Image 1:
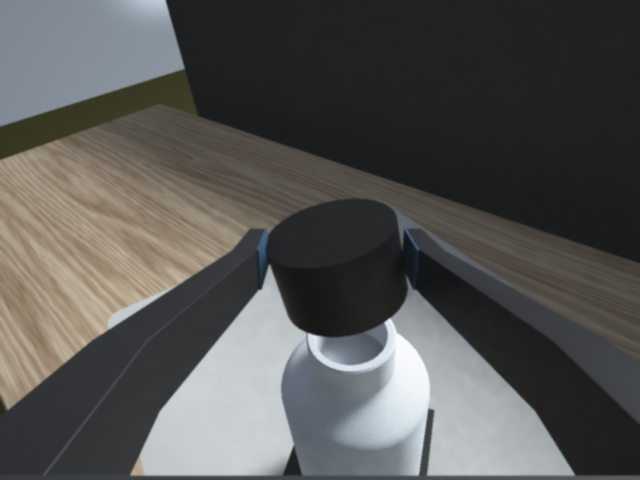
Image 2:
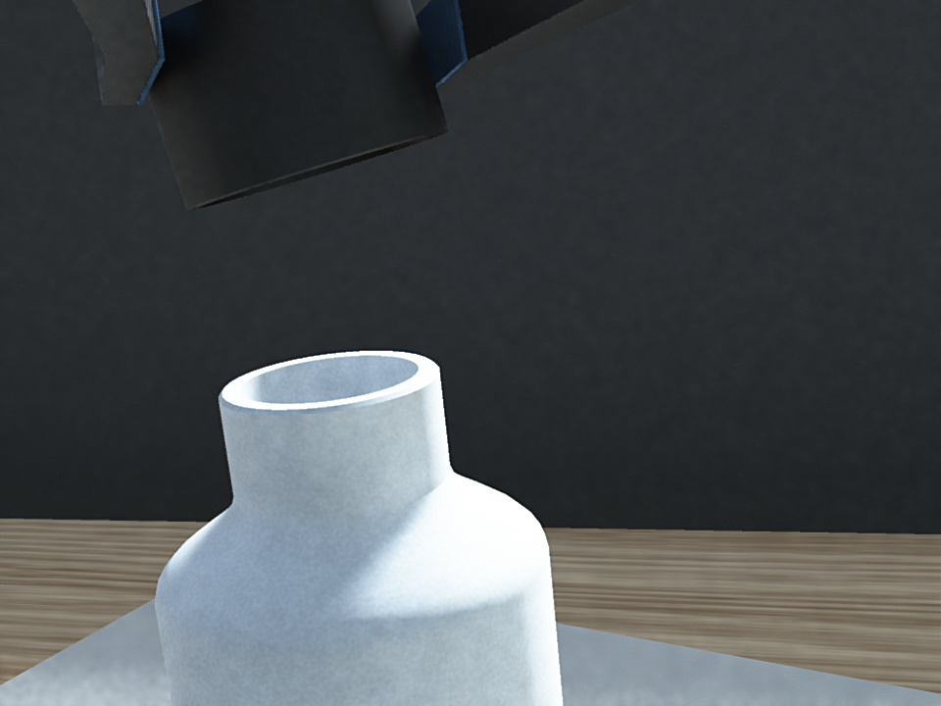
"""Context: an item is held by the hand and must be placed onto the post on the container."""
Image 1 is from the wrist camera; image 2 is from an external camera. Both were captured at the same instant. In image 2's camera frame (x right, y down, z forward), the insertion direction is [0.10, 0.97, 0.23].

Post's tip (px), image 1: (350, 333)
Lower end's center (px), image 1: (345, 293)
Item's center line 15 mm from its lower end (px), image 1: (336, 258)
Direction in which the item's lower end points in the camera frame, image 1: [0.23, 0.85, 0.48]
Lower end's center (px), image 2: (319, 171)
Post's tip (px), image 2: (329, 377)
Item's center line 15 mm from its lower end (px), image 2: (290, 79)
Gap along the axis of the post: 36.8 mm
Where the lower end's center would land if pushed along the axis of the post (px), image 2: (348, 392)
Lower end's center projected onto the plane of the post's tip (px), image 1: (350, 357)
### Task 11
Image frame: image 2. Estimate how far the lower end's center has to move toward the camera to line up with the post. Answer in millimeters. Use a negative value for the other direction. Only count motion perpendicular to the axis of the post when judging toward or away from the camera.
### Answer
-11.7
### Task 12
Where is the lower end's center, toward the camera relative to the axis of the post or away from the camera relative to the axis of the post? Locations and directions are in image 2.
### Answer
Toward
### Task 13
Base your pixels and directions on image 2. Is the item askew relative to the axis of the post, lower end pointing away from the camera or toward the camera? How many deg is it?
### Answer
5° toward
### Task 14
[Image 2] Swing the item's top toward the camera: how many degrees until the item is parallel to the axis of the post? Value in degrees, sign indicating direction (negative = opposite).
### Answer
5
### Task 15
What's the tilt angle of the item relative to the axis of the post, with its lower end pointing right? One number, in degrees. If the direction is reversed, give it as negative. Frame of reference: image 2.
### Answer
10
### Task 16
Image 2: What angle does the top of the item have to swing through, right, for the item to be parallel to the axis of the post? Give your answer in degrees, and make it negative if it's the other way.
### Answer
10
